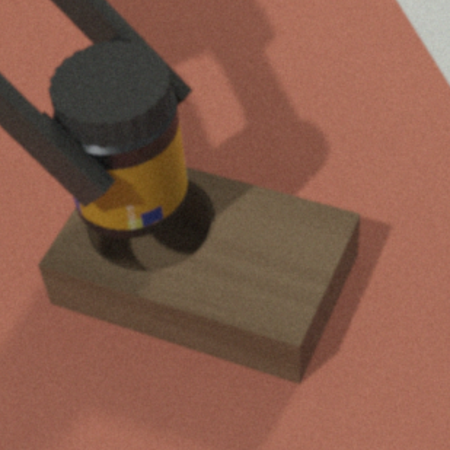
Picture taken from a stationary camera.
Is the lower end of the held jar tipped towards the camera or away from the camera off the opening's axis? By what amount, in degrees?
0 degrees
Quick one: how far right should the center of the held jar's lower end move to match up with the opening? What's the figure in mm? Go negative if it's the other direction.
6
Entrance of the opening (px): (151, 220)
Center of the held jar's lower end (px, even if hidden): (132, 198)
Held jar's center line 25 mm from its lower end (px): (123, 155)
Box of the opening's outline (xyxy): [91, 176, 210, 267]
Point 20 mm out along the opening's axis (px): (145, 188)
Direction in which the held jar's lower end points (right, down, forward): [0.07, 0.59, 0.81]
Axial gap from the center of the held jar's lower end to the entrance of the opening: 15 mm
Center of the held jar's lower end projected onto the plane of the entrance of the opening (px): (137, 222)
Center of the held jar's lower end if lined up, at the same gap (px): (146, 196)
